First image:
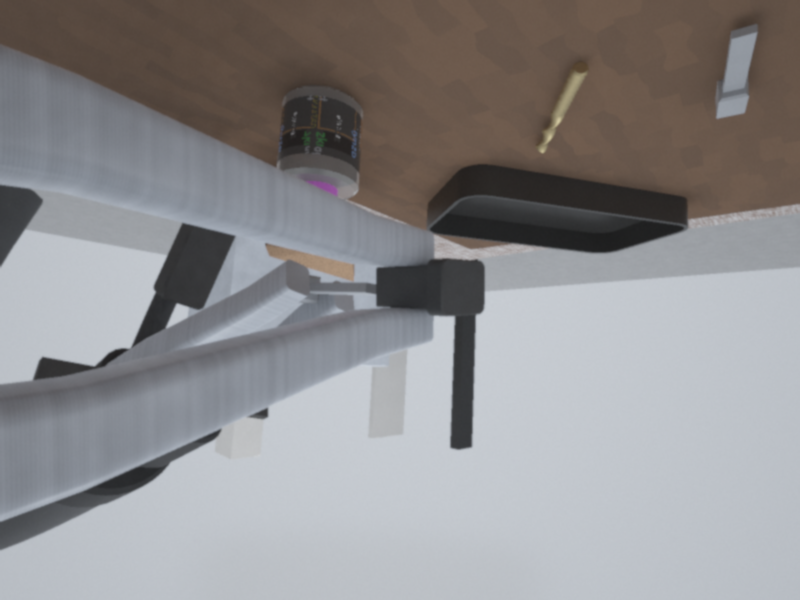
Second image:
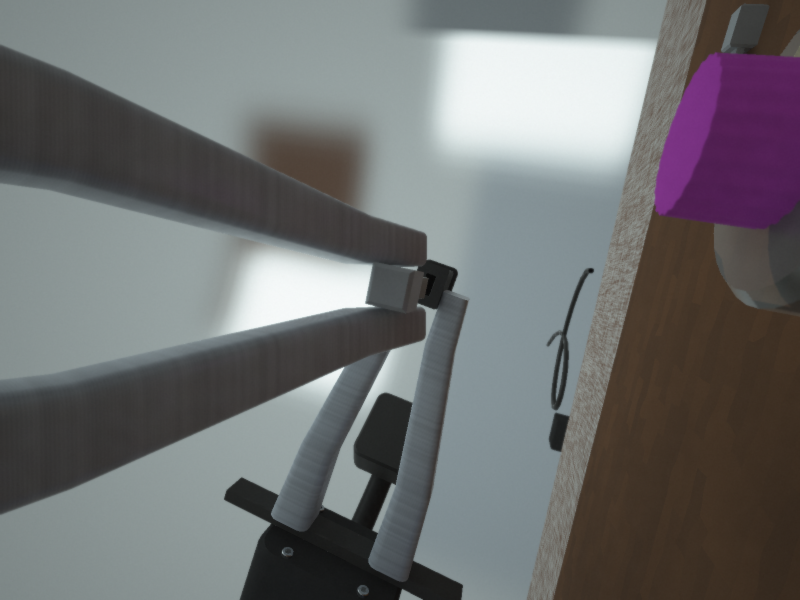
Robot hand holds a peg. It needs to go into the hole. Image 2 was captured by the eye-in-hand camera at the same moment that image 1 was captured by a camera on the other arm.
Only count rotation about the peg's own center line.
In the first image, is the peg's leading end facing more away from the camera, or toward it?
Toward
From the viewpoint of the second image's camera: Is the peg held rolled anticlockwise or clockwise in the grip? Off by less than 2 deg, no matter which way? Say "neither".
Clockwise
